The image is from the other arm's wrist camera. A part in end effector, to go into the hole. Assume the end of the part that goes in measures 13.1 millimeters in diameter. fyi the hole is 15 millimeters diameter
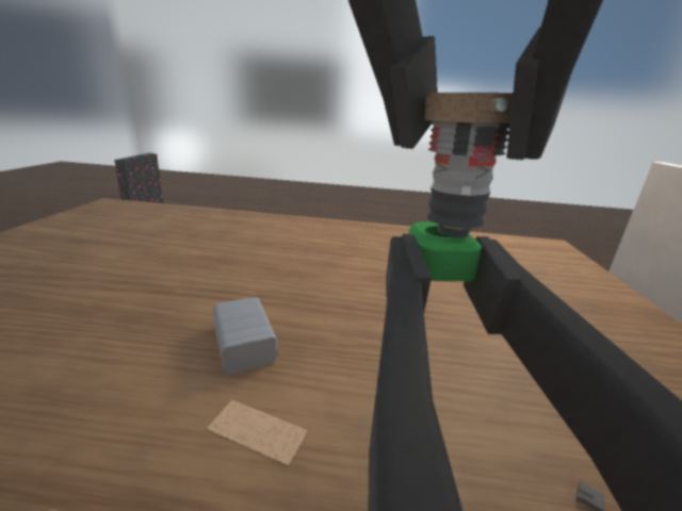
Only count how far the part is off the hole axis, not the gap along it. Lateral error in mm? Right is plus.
4.5 mm
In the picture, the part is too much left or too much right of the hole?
Too much right
